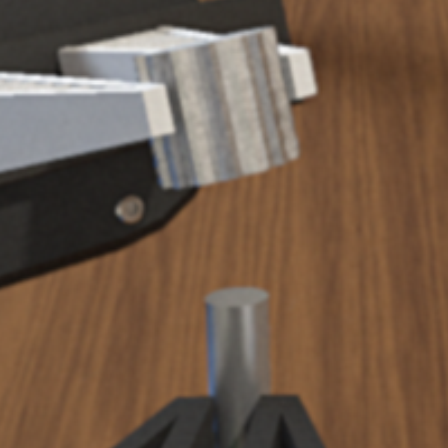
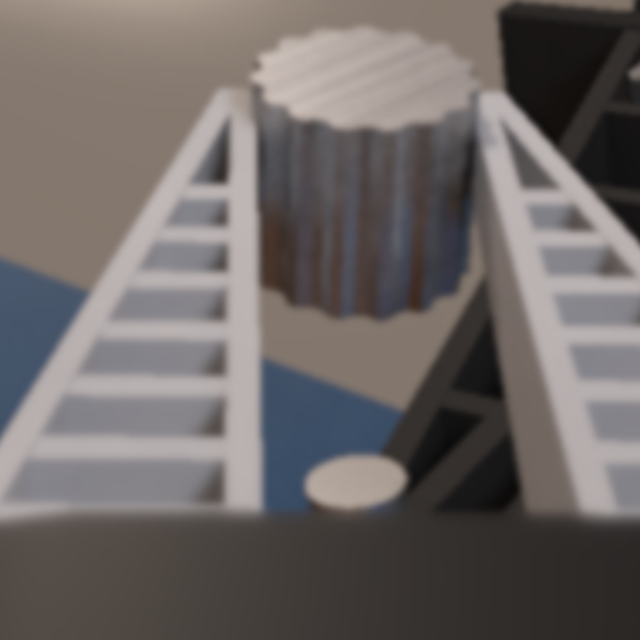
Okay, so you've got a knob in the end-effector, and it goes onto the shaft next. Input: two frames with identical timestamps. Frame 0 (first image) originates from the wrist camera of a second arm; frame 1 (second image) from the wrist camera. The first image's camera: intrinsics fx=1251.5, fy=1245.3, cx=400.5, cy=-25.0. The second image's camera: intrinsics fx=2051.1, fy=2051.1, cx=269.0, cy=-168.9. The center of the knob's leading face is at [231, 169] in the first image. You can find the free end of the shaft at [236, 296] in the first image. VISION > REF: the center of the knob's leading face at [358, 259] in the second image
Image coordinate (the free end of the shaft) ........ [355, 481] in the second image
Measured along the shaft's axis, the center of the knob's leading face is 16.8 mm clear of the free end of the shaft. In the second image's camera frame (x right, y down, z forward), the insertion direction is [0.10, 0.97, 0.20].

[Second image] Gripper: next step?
Tilt the knob's tail end 7 degrees left and 8 degrees farther from the camera, pivoting on its leading end. Move the knob 2 mm left and 3 mm closer to the camera. Then push it straight on.
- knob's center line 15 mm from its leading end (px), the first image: [205, 47]
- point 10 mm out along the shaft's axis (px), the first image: [234, 217]
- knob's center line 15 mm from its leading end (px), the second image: [365, 84]
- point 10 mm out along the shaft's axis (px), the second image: [343, 361]
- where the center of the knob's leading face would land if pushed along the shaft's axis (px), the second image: [378, 457]
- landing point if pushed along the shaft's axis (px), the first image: [235, 306]

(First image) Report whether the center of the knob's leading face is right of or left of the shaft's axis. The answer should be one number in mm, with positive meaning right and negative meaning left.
0
